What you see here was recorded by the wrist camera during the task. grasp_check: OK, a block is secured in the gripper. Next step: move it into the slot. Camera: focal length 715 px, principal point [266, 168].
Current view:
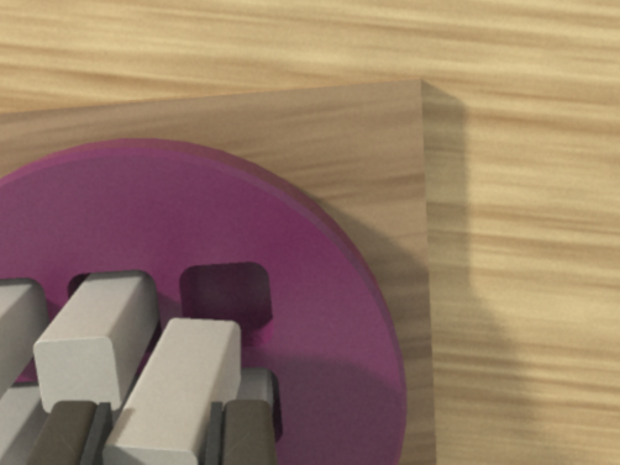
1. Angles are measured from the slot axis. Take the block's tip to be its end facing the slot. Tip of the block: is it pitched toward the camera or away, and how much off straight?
Toward, 5°
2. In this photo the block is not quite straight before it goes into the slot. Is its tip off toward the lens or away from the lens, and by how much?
Toward the lens, 5°
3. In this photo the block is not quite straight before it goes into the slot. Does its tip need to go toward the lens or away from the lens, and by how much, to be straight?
Away from the lens, 5°
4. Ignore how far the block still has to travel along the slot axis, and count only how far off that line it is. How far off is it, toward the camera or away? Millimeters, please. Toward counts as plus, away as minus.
-5.9 mm
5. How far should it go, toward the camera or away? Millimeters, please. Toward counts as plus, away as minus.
+5.9 mm
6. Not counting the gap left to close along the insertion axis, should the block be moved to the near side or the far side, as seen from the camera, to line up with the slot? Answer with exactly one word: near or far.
near
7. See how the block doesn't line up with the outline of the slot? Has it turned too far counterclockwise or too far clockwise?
clockwise
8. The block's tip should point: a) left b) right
a
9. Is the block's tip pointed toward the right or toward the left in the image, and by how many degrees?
Toward the right, 4°
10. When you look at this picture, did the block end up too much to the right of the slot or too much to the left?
left
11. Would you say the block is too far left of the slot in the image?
Yes
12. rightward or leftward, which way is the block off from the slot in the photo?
leftward
